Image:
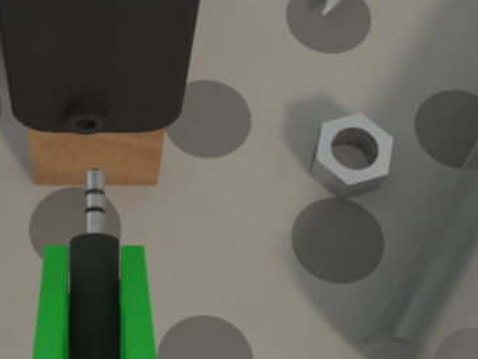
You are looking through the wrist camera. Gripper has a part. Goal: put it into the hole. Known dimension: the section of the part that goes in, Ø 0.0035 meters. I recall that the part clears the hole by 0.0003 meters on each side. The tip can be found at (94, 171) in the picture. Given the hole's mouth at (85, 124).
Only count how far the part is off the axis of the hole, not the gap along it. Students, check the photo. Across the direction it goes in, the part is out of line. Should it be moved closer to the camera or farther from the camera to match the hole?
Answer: Farther
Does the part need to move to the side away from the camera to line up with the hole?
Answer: Yes
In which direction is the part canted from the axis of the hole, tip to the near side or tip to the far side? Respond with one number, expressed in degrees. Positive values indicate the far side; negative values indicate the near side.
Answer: 1
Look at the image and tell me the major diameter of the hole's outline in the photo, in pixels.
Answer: 21 px
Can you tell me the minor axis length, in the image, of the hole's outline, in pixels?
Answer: 10 px
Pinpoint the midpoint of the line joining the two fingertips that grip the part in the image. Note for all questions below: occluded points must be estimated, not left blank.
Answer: (94, 303)
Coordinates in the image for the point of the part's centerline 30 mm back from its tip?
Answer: (94, 329)
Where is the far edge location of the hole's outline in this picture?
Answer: (85, 129)
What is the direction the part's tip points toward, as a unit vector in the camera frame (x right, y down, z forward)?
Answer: [0.00, -0.93, 0.36]
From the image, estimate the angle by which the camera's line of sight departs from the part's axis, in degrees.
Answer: 63°
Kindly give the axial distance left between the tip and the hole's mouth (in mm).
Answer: 12 mm
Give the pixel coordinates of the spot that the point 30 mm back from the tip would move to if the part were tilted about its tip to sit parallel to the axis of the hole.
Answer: (94, 330)
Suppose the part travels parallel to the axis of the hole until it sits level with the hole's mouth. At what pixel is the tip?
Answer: (94, 112)
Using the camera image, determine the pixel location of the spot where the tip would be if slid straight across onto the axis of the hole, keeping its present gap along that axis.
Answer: (85, 182)
